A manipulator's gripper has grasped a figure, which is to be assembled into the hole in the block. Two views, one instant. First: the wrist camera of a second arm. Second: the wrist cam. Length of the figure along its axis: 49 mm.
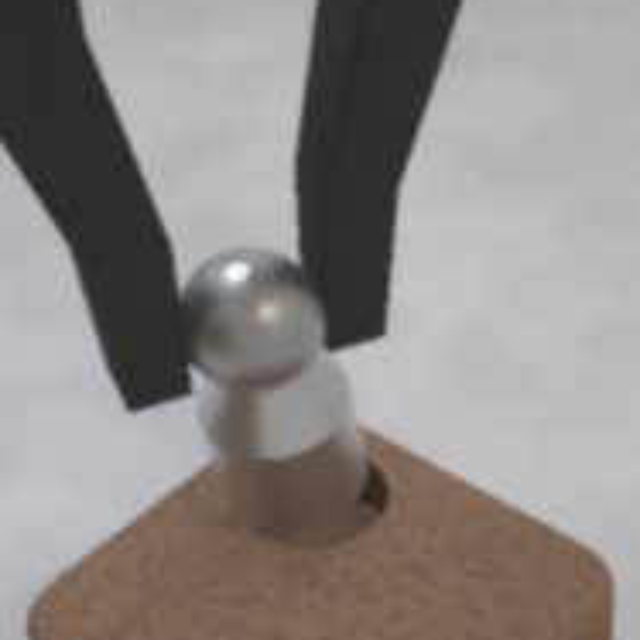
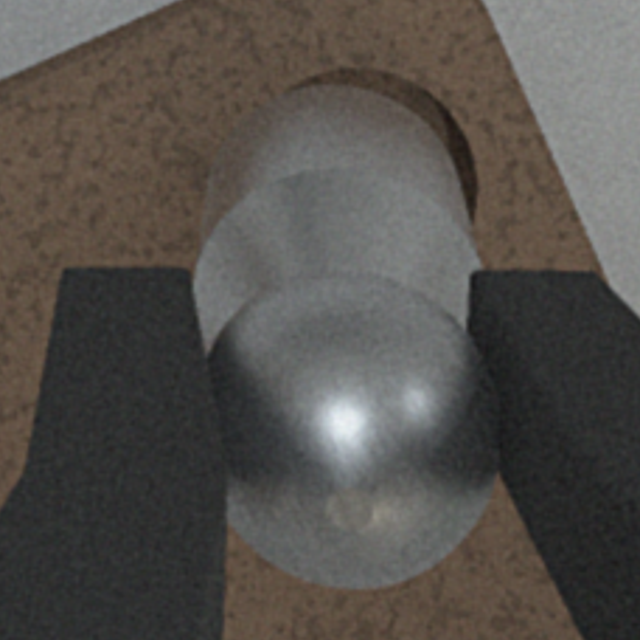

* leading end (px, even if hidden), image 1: (296, 475)
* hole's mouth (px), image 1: (318, 497)
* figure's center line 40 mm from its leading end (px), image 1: (250, 316)
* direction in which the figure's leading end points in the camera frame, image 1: [-0.02, 0.58, 0.81]
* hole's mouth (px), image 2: (355, 190)
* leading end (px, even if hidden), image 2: (332, 204)
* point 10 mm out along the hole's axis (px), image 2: (372, 214)
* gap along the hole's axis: 6.6 mm
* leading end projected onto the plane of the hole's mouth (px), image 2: (322, 188)
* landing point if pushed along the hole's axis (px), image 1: (300, 503)

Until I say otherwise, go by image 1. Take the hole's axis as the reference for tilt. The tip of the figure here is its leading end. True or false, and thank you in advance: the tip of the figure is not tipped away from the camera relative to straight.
False

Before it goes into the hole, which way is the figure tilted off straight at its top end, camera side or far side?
Camera side

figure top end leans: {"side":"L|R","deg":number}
{"side":"L","deg":4}

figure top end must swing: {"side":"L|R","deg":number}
{"side":"R","deg":4}

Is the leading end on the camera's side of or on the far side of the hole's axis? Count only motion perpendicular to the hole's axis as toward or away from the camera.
camera's side

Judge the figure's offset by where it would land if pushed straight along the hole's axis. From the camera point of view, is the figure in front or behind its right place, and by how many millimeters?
In front, 0.7 mm

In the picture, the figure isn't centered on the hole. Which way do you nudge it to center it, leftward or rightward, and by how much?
Rightward, 3.0 mm

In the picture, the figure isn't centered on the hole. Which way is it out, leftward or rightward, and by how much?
Leftward, 3.0 mm

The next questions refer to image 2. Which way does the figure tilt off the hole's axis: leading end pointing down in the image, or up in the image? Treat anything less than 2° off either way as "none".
up
